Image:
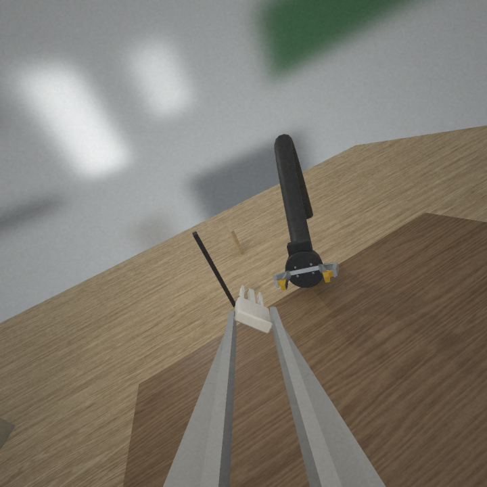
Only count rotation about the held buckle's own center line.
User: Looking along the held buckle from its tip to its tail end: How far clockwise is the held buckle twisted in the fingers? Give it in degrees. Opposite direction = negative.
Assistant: -29

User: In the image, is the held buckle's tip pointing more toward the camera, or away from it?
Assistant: Away
